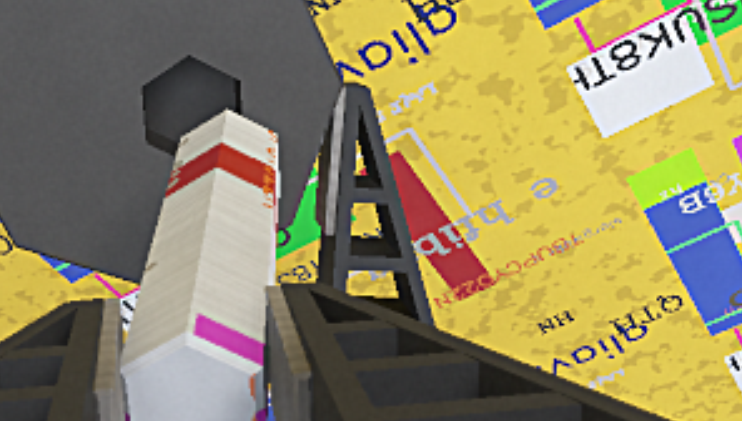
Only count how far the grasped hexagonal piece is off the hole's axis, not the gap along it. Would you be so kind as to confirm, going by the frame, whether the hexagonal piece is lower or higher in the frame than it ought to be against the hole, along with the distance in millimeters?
Lower, 3 mm
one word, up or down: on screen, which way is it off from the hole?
down
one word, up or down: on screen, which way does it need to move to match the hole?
up
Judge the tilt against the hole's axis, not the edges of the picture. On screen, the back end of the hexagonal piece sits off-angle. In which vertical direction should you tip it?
Up
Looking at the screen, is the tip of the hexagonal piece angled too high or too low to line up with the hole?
Too high
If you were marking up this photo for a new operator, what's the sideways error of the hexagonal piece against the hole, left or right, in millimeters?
Right, 5 mm
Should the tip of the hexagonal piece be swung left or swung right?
It should be swung left.
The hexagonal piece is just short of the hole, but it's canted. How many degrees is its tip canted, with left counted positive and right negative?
-7.1°
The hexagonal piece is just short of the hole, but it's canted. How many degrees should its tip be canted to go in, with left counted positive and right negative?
+7.1°
